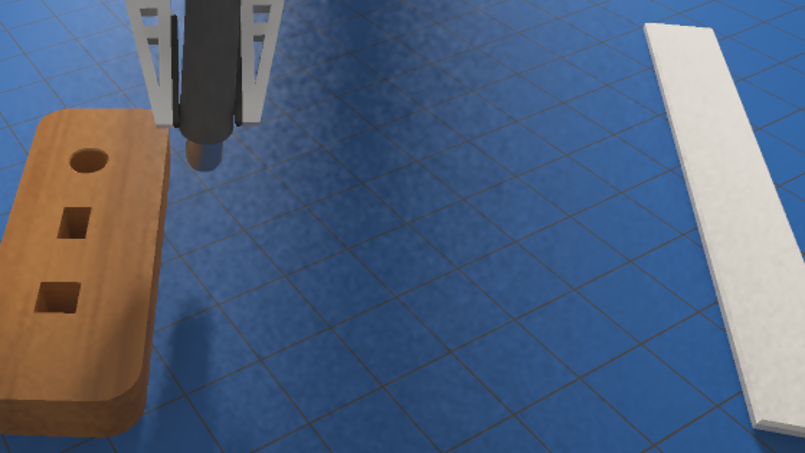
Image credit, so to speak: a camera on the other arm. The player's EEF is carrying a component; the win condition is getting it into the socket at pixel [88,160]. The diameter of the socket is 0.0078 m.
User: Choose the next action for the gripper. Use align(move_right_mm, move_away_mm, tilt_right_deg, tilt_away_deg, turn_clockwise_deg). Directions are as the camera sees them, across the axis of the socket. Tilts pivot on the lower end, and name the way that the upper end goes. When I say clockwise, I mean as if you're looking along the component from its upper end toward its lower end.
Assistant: align(-23.2, 7.2, -3, 0, 0)
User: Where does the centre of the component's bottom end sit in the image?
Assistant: (203, 163)
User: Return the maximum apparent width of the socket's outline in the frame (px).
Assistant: 38 px
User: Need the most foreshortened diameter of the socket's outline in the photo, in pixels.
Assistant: 23 px
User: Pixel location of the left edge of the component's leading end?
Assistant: (189, 163)
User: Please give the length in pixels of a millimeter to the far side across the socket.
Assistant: 3.0
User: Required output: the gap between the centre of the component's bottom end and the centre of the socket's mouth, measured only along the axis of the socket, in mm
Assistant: 2.6 mm
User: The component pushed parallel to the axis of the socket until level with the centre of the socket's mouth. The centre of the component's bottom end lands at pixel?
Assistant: (204, 173)
